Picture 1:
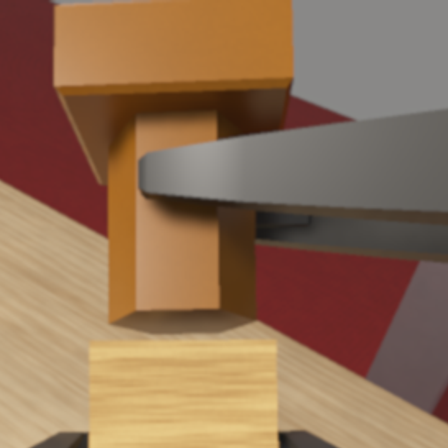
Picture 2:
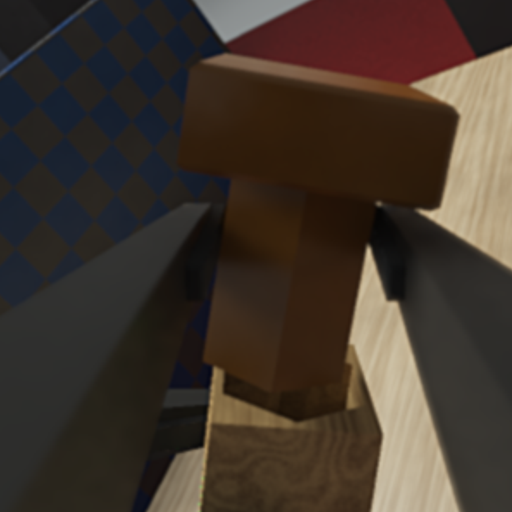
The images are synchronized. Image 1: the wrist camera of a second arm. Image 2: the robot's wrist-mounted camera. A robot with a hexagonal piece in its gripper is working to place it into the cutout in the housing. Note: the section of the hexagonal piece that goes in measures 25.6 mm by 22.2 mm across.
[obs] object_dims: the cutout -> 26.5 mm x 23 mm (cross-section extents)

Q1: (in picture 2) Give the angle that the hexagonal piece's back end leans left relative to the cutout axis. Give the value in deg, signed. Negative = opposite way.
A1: -2
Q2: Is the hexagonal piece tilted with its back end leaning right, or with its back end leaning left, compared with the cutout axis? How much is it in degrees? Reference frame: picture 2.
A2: right, 2°
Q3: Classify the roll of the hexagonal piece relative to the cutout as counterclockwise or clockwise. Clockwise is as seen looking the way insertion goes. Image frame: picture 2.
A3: clockwise
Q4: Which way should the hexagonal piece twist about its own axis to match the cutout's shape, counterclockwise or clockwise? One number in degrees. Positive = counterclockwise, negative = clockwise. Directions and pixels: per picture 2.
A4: 4
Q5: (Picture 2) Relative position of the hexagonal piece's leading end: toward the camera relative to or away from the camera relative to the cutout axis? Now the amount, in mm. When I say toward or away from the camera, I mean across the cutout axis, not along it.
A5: toward, 0.4 mm
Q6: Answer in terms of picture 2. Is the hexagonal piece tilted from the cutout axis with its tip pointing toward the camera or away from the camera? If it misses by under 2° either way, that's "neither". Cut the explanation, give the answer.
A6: neither
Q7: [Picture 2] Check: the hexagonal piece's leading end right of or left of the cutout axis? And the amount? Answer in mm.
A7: left, 3.5 mm
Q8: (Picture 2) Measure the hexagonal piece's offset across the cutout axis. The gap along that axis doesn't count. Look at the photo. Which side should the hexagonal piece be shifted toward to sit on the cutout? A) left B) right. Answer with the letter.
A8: B
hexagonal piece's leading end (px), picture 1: [182, 322]
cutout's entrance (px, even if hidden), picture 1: [182, 349]
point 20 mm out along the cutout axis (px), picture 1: [181, 237]
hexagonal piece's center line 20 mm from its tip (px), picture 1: [181, 209]
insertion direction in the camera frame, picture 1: [0.01, 1.00, -0.04]
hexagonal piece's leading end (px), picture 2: [273, 353]
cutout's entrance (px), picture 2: [291, 378]
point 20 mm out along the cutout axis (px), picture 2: [307, 265]
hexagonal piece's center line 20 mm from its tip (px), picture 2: [293, 238]
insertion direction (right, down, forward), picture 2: [-0.13, 0.98, 0.17]
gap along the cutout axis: 4.2 mm
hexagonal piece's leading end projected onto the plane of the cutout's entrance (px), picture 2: [270, 376]
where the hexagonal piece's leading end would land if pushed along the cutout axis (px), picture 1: [182, 347]
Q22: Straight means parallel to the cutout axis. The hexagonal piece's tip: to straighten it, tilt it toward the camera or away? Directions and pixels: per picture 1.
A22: Away, by 2°.
